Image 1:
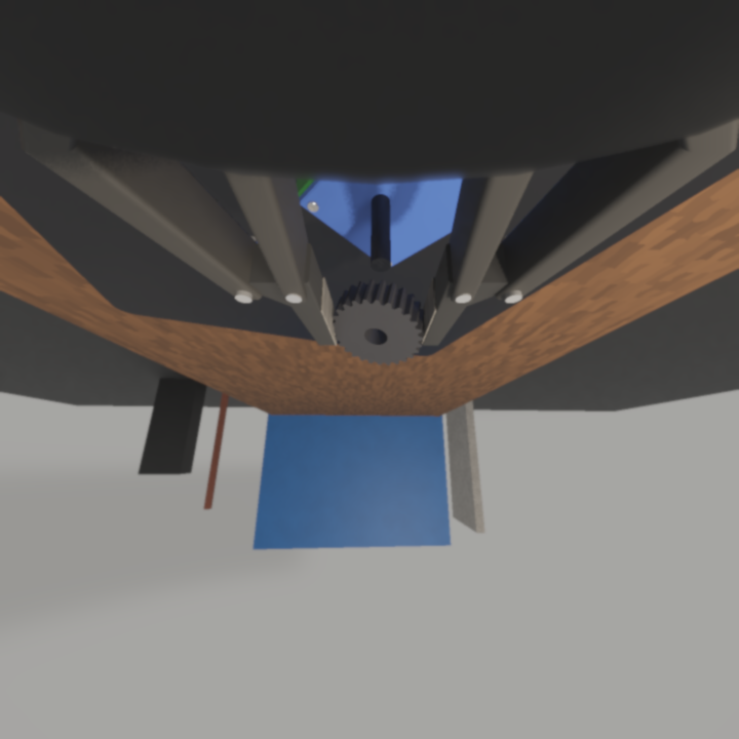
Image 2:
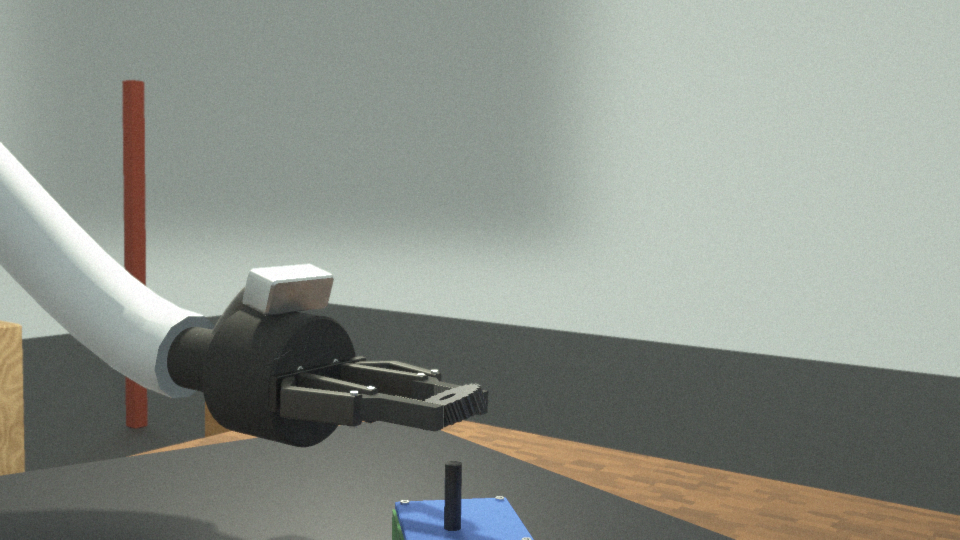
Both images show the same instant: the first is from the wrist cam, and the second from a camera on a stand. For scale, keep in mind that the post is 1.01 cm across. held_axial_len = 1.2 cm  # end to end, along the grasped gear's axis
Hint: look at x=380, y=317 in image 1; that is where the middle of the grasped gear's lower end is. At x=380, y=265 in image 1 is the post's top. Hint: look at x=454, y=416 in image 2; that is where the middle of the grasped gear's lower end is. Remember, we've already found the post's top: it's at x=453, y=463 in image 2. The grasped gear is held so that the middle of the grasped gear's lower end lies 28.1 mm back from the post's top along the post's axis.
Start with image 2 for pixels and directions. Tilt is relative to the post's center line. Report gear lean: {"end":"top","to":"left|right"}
{"end":"top","to":"left"}
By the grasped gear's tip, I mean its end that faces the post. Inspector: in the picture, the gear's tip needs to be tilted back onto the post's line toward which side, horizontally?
Left
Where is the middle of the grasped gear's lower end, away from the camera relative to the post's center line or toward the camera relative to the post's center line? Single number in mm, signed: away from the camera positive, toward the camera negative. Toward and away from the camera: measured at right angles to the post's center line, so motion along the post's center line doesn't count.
0
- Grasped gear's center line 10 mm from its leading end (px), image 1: x=376, y=333
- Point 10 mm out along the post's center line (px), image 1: x=380, y=283
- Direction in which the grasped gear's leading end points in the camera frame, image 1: [0.19, -0.82, 0.55]
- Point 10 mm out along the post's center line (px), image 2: x=453, y=446
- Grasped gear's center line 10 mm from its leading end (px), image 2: x=448, y=400
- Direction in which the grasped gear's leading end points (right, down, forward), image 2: [0.33, 0.94, 0.08]
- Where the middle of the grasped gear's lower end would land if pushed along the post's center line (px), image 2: x=453, y=463
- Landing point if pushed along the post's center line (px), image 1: x=380, y=265
